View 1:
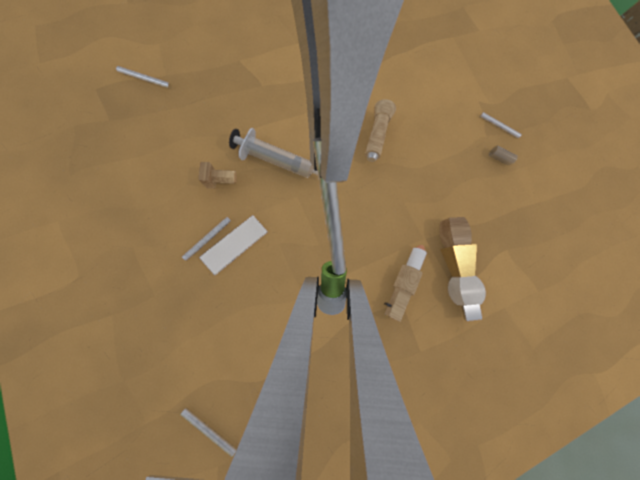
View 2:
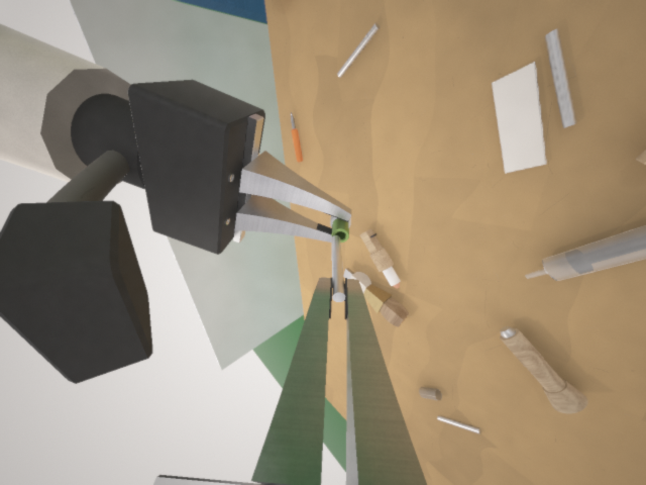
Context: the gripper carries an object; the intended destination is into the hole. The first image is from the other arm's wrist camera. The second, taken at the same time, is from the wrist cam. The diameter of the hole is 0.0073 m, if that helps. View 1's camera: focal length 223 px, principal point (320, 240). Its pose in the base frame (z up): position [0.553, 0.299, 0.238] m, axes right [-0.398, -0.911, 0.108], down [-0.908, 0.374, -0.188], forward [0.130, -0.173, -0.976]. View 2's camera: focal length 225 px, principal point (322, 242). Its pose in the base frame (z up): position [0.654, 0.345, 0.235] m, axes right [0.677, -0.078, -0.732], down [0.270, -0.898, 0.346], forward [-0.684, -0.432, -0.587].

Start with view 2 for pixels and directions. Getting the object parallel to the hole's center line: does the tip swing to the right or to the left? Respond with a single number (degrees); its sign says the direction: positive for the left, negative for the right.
-2.5

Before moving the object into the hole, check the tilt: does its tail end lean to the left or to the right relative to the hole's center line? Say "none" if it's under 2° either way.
right

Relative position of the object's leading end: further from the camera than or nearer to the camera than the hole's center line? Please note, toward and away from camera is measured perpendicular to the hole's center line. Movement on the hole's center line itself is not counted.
further

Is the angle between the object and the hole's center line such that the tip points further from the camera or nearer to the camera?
further

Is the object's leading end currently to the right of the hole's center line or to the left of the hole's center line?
left

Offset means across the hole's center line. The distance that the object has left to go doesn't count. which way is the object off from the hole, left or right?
left
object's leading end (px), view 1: (339, 269)
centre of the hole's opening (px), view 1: (334, 268)
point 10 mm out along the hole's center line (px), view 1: (335, 252)
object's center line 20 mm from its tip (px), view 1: (334, 234)
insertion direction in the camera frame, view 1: [-0.03, 0.82, 0.57]
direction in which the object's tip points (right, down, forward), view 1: [0.15, 0.80, 0.58]
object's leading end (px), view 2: (335, 239)
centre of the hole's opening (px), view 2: (340, 236)
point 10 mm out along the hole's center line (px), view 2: (340, 245)
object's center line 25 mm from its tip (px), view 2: (337, 259)
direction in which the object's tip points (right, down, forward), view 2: [0.02, -0.50, 0.87]
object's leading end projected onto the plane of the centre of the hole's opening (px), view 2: (335, 237)
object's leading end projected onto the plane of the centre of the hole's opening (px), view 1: (339, 272)

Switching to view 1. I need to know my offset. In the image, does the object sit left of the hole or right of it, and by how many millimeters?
Right of it, 2.5 mm

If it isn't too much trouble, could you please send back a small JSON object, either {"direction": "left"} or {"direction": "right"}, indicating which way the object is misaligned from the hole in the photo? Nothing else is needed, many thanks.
{"direction": "right"}
